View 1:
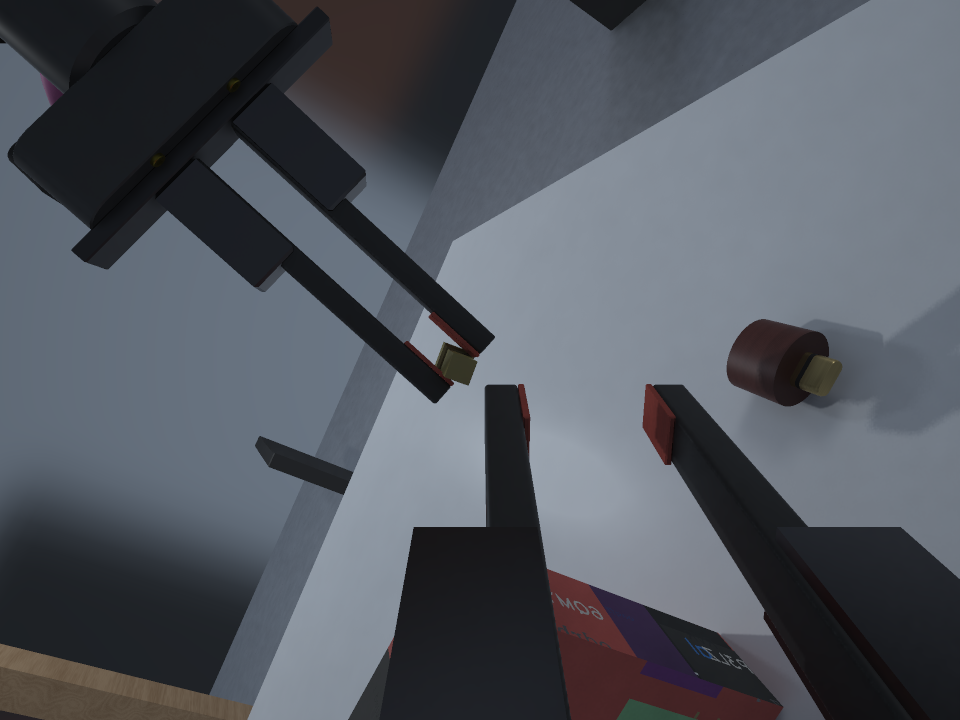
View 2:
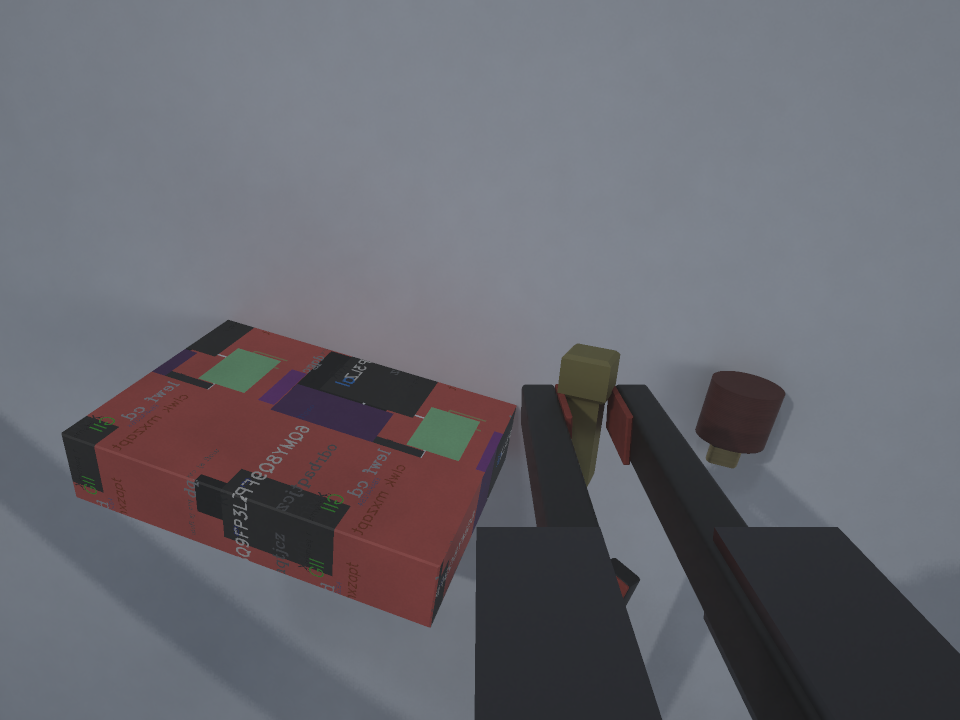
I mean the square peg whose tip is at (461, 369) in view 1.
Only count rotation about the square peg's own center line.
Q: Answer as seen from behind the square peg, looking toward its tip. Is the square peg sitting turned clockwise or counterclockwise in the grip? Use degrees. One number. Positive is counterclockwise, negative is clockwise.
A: -22.1

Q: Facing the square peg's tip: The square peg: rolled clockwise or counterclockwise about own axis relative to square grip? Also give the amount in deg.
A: counterclockwise, 22.1°

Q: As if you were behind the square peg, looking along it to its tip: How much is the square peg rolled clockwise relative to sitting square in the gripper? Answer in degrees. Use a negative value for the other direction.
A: +22.1
